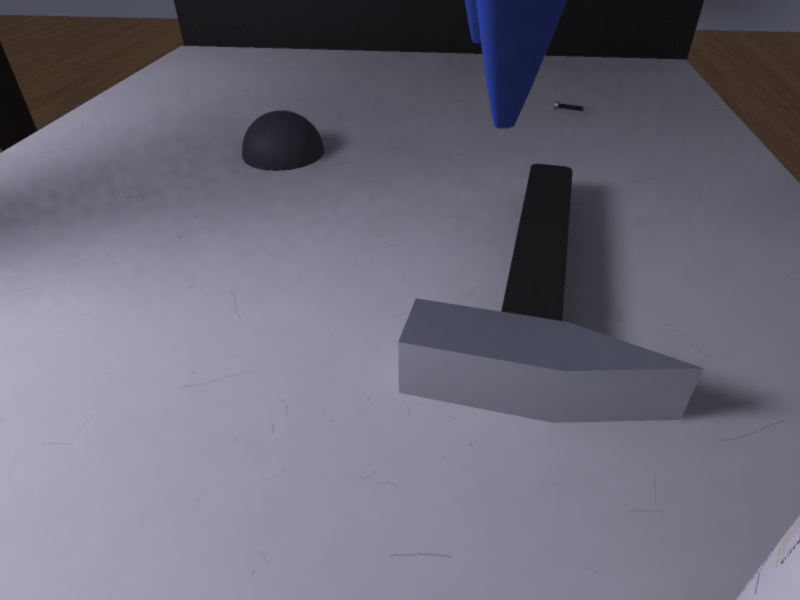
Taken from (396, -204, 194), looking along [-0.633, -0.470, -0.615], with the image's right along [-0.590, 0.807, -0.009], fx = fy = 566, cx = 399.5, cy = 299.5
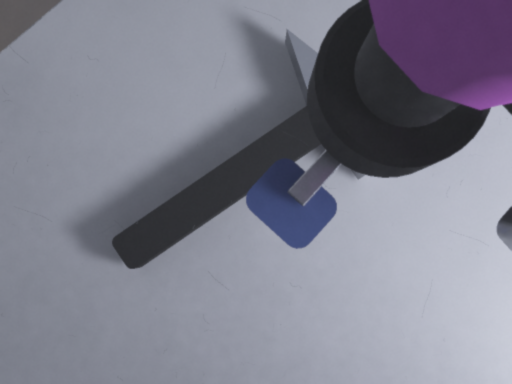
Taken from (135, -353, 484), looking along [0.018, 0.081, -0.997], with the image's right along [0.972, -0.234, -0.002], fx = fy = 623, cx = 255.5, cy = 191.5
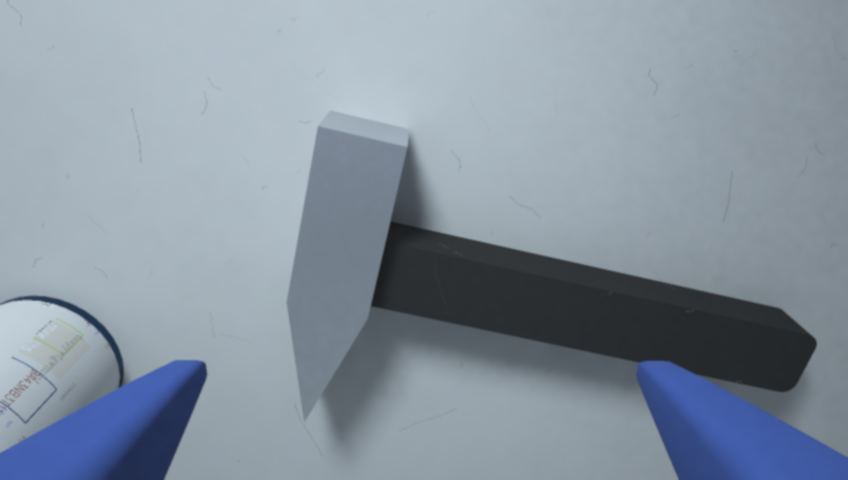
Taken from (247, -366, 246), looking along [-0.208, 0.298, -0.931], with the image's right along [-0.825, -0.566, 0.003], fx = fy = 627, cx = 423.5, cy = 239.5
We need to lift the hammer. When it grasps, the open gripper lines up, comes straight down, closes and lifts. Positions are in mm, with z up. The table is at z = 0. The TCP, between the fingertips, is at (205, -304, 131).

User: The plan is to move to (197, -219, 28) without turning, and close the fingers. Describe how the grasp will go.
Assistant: It swings in the fingers, since they grip too far from its center of mass.
